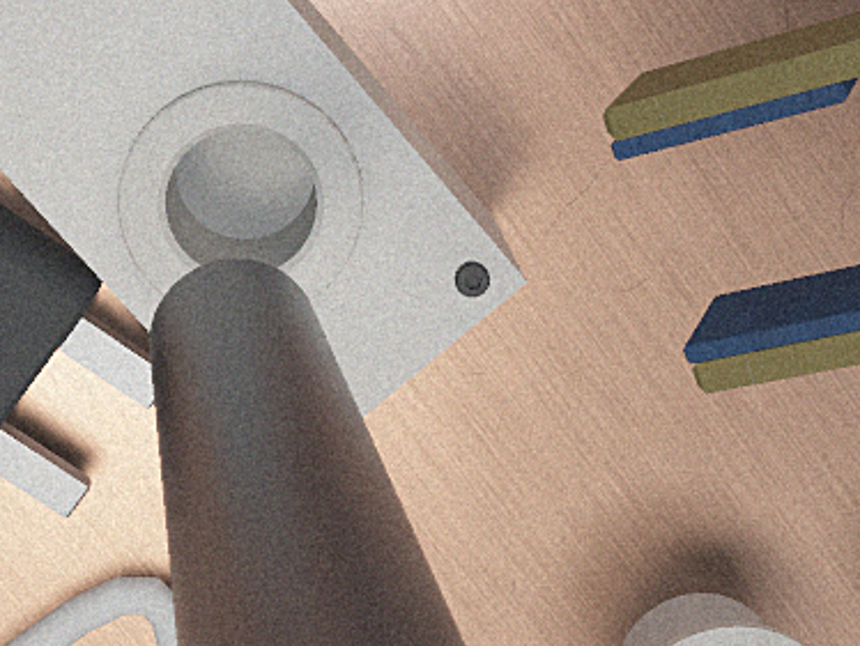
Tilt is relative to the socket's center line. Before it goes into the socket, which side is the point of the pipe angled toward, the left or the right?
It's angled toward the left.
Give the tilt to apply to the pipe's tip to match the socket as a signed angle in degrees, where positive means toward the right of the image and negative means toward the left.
+6°
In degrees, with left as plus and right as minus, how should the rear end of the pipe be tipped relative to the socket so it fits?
+6°
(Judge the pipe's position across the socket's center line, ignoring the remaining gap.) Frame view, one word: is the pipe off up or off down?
down
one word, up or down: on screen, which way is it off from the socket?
down
